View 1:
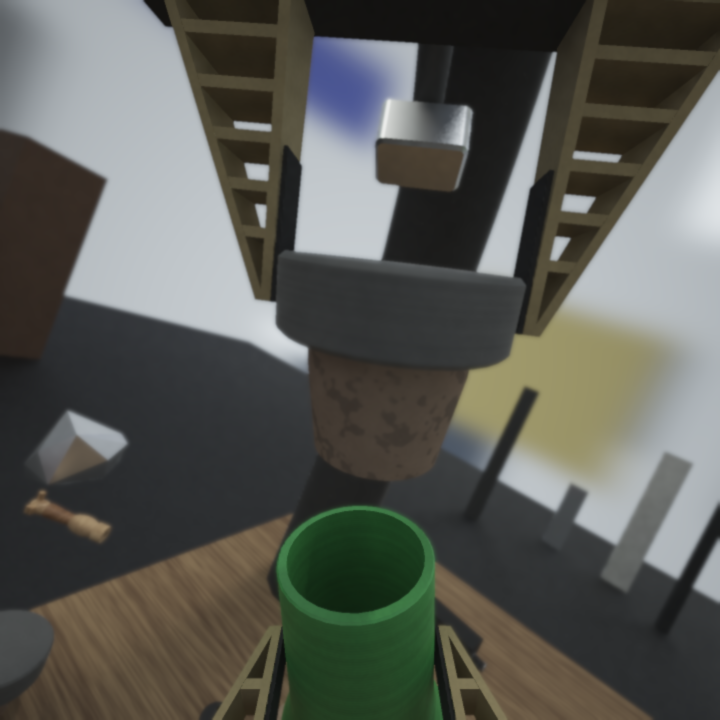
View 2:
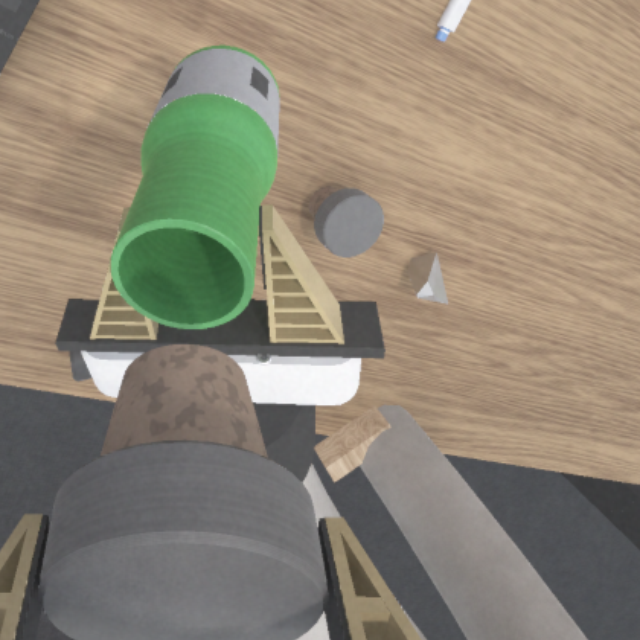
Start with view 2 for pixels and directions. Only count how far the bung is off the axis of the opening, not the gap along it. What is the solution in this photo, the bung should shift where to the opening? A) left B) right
A
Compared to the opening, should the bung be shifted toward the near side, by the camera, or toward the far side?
Toward the near side, 0.8 mm.
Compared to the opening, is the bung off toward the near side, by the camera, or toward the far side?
Toward the far side, 0.8 mm.
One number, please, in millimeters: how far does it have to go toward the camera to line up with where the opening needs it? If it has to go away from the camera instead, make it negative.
+0.8 mm
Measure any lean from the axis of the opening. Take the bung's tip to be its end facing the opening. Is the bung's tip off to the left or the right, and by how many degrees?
The left, 9°
